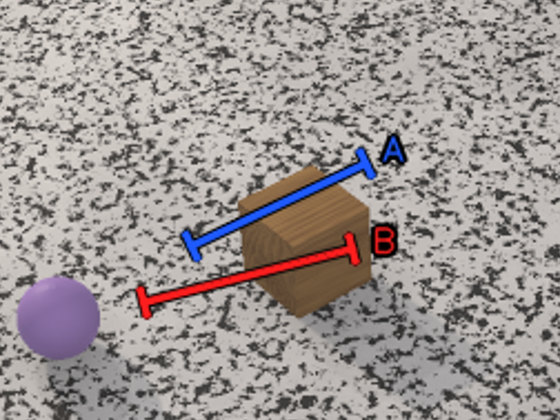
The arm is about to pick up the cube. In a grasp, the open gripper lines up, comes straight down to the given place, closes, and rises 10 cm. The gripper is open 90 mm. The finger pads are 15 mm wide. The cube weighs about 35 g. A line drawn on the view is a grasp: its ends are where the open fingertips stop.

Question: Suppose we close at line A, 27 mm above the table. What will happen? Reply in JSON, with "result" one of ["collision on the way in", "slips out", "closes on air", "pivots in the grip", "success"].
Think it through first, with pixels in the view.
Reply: Open fingertips: (191, 246) and (365, 163)
Way in: clear.
The fingers overlap it by 12 mm from their tips.
Width at the pads: 38 mm
Once gripped, the pads press on it head-on.
Weight: about 35 g
Center of mass: (305, 241), 17 mm horizontally from the middle of where it's gripped
The pads can hold that.
Answer: {"result": "success"}
